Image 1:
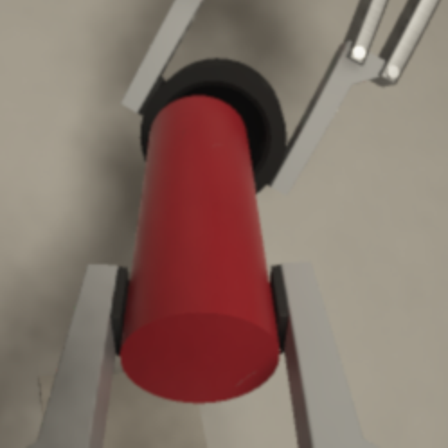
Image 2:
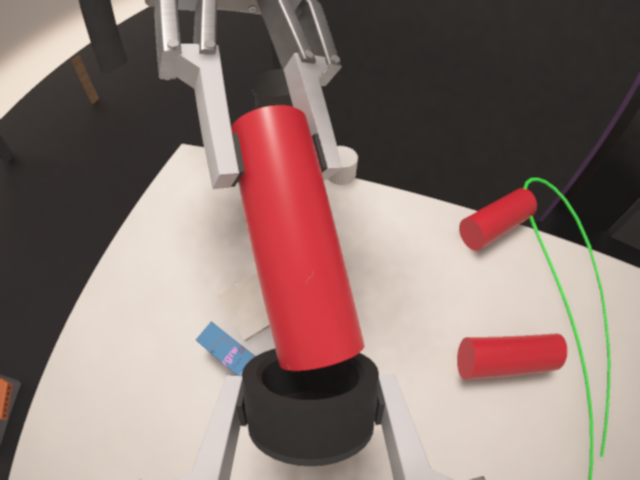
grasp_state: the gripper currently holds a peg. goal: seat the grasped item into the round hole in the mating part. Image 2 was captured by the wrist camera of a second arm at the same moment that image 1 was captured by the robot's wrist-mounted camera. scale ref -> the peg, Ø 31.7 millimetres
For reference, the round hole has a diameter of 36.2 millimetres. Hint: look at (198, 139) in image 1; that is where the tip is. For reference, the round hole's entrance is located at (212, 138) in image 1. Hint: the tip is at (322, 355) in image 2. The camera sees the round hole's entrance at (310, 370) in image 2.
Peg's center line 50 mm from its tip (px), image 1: (199, 237)
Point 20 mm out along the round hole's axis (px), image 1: (208, 153)
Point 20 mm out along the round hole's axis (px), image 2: (309, 320)
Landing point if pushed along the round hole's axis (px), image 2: (322, 368)
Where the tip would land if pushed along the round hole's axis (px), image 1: (199, 135)
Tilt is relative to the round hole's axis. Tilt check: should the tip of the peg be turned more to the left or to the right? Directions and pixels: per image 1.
right
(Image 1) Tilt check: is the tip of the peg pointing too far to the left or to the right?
left
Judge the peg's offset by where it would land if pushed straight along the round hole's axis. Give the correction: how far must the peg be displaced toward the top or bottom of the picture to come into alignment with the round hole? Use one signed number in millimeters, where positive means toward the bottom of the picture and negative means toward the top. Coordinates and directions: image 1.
+1.0 mm
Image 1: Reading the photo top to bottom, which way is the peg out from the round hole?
Toward the top
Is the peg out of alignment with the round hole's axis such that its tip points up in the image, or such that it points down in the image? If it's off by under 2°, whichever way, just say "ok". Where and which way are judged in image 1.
Up
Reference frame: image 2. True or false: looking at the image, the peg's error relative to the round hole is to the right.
True
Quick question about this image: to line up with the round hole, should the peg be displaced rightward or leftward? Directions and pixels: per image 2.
It should be displaced leftward.
